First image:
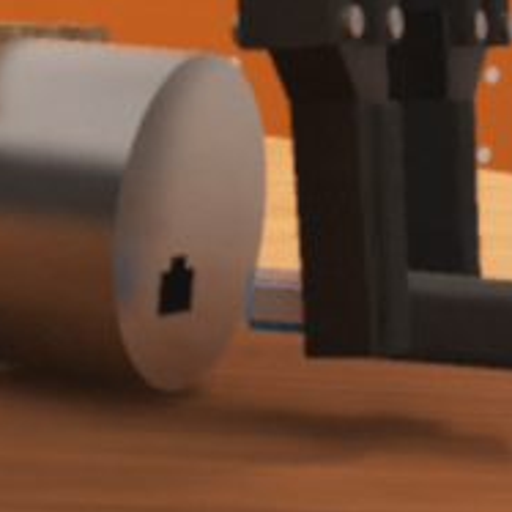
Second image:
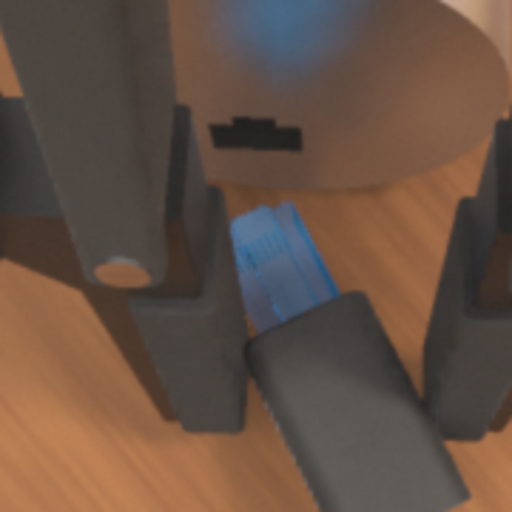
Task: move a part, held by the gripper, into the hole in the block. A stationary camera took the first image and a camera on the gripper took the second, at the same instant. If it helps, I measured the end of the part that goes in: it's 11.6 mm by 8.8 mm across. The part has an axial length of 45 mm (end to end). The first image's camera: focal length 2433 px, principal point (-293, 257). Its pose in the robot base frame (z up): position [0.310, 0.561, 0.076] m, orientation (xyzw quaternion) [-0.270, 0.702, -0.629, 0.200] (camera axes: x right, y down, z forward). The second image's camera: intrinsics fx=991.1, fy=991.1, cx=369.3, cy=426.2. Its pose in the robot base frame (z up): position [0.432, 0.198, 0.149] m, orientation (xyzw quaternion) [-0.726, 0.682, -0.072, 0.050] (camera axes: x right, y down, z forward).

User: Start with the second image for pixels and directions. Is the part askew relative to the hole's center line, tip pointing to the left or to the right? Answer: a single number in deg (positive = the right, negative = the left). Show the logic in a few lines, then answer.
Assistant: Tip at (251, 227)
30 mm back along its center line: (355, 428)
If it were straight, that would be at (241, 452)
The difference has a component of 112.4 px to the right
At about 7.88 px/mm, that's 112.4 / 7.88 = 14.3 mm
Its rear end leans asin(14.3 / 30) = 28° that way, so its tip points to the left
So: -28
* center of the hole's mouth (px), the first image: (176, 291)
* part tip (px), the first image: (247, 303)
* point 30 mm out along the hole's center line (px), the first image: (354, 317)
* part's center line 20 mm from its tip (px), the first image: (378, 313)
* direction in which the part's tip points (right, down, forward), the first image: [-0.99, -0.08, 0.14]
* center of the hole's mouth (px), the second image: (256, 138)
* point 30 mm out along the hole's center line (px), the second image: (246, 356)
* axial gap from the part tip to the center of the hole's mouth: 12.4 mm
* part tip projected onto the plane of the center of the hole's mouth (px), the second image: (256, 138)
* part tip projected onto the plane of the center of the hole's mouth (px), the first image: (175, 292)
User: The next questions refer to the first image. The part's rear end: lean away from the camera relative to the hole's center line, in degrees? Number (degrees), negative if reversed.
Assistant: 28
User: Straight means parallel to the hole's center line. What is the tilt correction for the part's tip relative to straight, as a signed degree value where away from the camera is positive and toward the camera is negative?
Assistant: +28°
